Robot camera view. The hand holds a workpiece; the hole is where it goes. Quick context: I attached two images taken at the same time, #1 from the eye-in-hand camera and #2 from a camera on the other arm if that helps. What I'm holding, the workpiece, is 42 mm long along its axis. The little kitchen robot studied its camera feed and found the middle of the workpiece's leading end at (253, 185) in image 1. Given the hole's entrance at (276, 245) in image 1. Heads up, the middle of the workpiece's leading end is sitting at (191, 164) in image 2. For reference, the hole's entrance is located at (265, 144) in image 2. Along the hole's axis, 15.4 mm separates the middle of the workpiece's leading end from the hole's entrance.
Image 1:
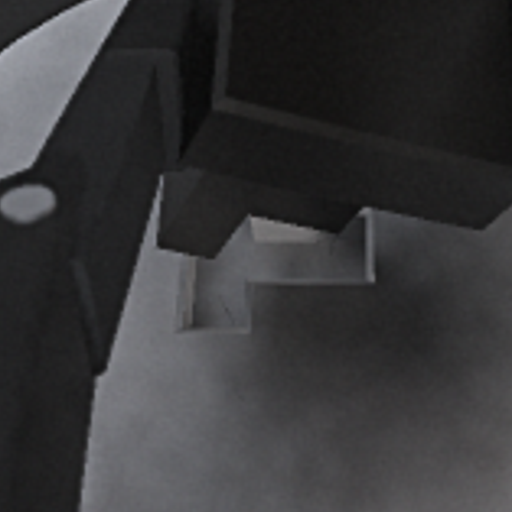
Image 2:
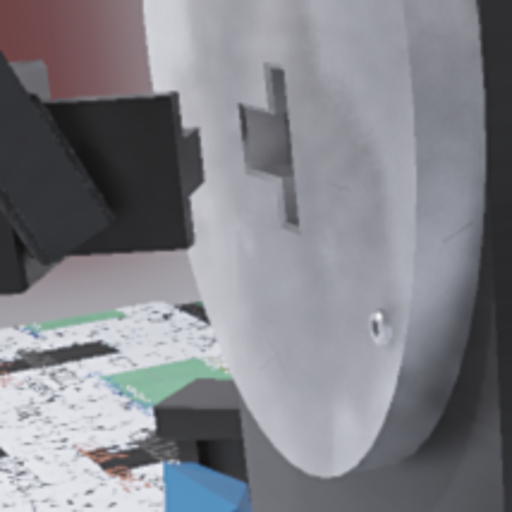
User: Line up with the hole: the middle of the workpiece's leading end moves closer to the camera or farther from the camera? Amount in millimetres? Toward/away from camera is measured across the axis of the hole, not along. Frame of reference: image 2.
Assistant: 2.1 mm farther
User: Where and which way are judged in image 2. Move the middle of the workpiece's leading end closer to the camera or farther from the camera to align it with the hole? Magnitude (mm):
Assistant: 2.1 mm farther
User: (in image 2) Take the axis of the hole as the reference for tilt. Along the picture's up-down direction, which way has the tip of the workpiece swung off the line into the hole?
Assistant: Downward
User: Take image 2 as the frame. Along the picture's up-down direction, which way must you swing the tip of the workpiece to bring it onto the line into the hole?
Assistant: Upward
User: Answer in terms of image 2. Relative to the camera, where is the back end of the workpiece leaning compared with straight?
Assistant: Away from the camera
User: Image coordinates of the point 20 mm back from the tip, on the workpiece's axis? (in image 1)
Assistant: (306, 112)
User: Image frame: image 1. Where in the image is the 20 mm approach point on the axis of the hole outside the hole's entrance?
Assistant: (266, 176)
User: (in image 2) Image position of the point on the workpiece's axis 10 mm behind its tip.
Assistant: (138, 167)
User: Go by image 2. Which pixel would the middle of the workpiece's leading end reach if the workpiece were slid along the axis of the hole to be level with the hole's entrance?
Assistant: (270, 153)
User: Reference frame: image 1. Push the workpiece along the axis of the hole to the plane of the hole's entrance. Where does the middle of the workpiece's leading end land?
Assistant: (262, 237)
